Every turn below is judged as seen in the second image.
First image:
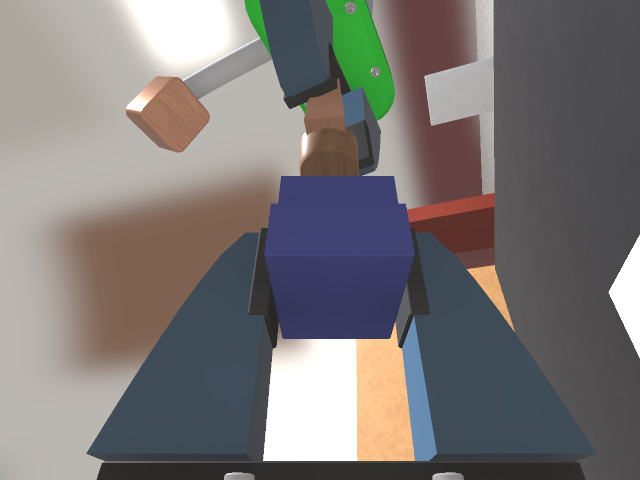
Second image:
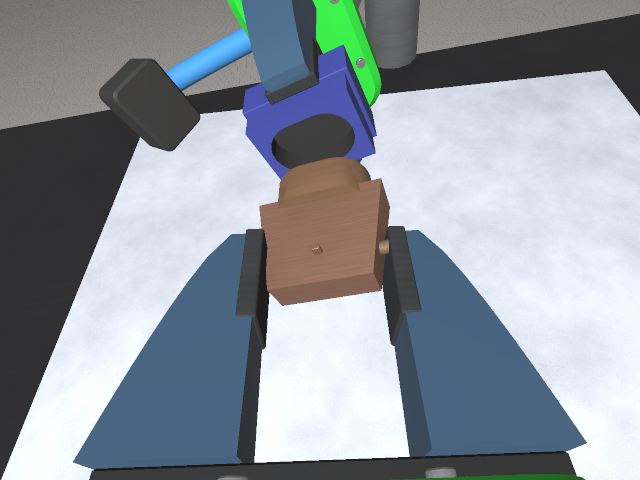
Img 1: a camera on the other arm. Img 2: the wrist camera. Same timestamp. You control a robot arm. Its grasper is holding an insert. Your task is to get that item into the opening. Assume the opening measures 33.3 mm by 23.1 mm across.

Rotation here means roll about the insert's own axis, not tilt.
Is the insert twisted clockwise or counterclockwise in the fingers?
counterclockwise
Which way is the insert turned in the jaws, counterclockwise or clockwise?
counterclockwise
